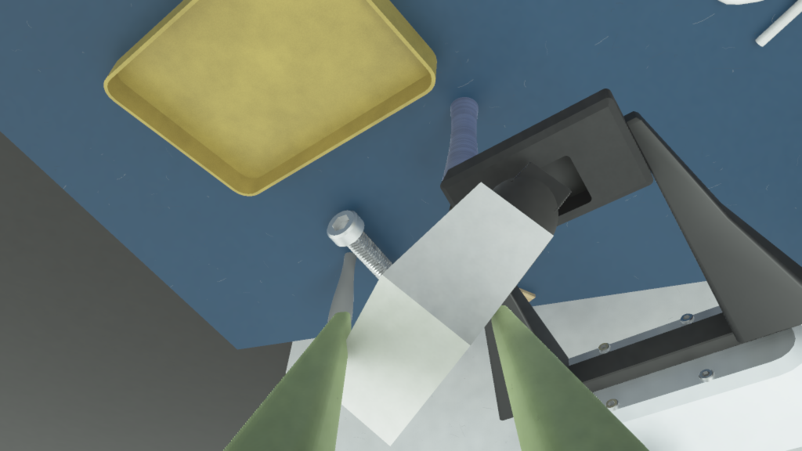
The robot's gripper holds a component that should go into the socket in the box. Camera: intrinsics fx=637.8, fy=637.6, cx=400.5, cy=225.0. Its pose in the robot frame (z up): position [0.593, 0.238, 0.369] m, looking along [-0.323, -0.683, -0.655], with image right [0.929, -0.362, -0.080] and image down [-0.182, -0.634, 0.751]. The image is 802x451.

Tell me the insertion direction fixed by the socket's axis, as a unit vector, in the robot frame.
[0.00, -0.45, -0.90]

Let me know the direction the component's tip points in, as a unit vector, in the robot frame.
[0.34, -0.39, -0.85]

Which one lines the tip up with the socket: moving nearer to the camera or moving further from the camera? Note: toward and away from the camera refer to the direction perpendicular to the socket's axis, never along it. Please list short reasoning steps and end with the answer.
Tip at [532, 203], socket at [541, 196]
Gap along the axis ≈ 4.8 mm
Pushed straight in, it lands at [532, 197]
Its miss has a component of 2.3 px further from the camera
Scale that way ≈ 2.91 px/mm
Offset = 2.3 / 2.91 = 0.8 mm
So: nearer

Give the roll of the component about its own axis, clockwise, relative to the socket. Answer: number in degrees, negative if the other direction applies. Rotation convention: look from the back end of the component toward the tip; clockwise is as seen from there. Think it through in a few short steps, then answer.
Across its tip, its midline runs from [513, 189] to [551, 216]
Matched to the socket, that would run from [521, 183] to [542, 222]
So it's rolled about 30° anticlockwise
So: -30

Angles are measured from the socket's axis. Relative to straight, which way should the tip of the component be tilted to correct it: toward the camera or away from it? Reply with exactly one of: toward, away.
away

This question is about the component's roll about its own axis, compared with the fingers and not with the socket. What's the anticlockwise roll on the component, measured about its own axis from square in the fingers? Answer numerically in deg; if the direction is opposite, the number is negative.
-28

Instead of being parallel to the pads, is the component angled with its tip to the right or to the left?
right

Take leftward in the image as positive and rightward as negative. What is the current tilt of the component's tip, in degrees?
-18°

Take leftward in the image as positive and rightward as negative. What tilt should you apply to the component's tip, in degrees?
18°
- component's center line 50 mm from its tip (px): [459, 285]
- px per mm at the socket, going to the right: 3.2
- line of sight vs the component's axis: 34 degrees
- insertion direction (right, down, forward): [0.23, -0.39, 0.89]
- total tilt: 20 degrees
